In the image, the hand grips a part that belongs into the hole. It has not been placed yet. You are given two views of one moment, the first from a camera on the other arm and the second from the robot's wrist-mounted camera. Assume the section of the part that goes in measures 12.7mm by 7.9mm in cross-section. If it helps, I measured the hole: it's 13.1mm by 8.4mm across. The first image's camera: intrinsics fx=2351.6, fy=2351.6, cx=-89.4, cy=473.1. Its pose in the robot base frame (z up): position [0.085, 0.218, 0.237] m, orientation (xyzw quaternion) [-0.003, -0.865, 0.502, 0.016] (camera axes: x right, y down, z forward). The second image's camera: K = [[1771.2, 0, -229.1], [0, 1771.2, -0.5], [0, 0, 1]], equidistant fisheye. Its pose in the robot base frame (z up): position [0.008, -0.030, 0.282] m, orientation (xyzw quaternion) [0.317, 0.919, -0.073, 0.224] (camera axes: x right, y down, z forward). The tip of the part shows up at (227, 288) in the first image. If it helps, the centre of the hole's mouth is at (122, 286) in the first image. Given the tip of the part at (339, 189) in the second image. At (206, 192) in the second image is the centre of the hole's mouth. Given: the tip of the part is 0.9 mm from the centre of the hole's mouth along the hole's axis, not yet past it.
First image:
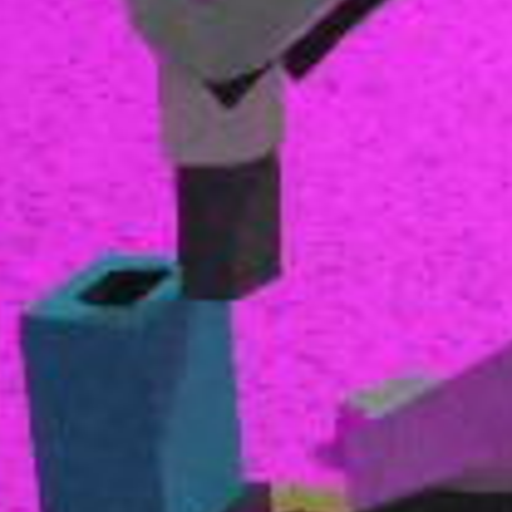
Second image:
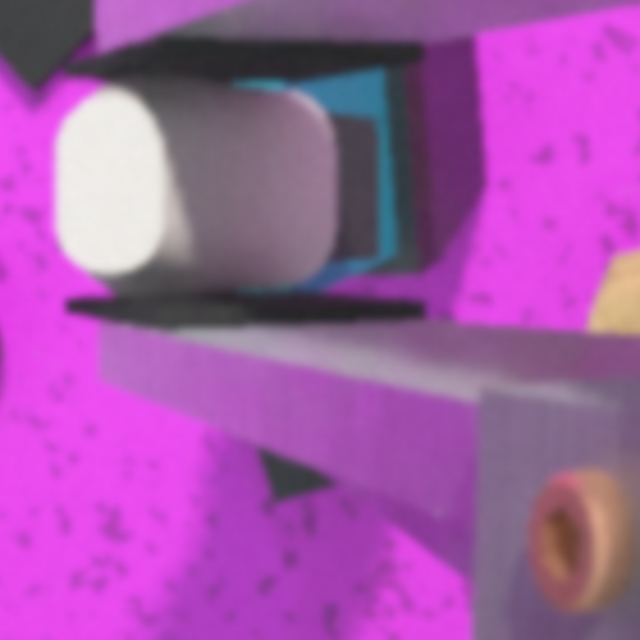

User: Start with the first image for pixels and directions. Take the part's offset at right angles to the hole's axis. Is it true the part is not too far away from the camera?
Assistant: Yes
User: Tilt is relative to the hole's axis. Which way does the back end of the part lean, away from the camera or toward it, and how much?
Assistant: Away from the camera, 6.6 degrees.
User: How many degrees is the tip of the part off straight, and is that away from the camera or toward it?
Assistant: 6.6°, toward the camera
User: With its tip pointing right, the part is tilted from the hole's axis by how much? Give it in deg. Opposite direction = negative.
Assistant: -3.0
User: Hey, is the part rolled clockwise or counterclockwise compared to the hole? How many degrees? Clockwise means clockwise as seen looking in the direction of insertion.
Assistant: 1.5 deg clockwise
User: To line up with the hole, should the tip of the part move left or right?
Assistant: Left
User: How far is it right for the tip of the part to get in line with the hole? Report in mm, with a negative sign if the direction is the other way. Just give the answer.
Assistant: -12.3
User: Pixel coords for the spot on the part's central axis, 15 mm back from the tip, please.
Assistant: (223, 161)
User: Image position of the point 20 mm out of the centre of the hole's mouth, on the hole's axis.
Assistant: (106, 126)
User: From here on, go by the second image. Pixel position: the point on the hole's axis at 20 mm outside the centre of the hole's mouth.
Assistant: (112, 220)
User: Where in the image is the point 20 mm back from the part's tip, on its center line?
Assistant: (255, 188)
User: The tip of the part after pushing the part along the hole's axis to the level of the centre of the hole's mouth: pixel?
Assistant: (342, 188)
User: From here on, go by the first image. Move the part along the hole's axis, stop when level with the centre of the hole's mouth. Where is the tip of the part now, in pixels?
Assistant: (228, 295)
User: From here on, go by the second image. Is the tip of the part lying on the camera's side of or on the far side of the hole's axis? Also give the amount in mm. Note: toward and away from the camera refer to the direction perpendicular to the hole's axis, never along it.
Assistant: 13.5 mm to the camera's side
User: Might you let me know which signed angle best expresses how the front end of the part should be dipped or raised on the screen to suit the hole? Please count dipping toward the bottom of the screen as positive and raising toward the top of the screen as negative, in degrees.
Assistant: -7.1°
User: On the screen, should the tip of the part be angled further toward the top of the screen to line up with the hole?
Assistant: Yes
